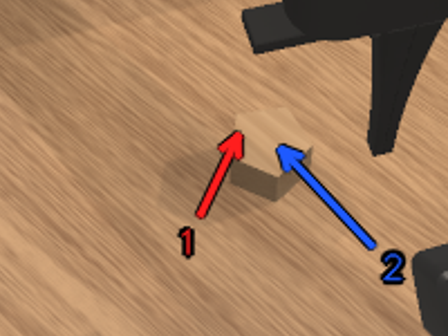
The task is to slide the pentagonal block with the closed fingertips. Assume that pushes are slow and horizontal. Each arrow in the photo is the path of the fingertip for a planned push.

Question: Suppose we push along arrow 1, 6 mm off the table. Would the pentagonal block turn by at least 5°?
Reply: Yes.
